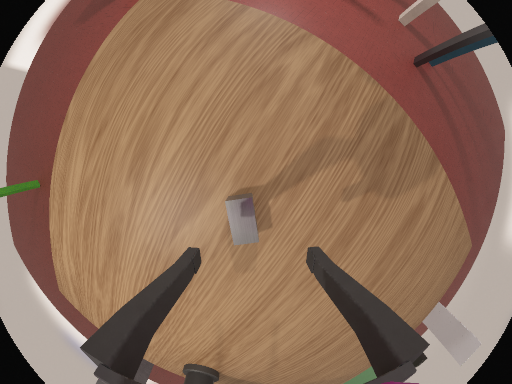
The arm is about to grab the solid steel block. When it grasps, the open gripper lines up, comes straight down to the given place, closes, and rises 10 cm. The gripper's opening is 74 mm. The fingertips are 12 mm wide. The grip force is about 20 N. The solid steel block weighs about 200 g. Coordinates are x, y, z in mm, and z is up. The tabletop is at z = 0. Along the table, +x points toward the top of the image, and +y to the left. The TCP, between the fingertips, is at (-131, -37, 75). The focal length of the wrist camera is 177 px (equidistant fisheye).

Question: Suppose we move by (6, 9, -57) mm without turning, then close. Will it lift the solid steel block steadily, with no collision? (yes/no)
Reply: yes

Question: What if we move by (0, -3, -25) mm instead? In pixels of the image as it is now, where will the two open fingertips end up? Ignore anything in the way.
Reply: (212, 240) and (302, 239)

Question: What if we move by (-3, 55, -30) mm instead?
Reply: (154, 236) and (231, 241)

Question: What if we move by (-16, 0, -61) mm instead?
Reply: (218, 239) and (289, 238)

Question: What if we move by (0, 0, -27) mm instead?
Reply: (209, 239) and (297, 238)

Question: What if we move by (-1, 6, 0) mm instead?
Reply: (192, 255) and (298, 256)

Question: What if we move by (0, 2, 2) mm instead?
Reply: (196, 256) and (304, 256)

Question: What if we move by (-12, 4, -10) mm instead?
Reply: (200, 262) and (296, 262)

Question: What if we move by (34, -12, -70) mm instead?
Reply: (228, 190) and (301, 190)
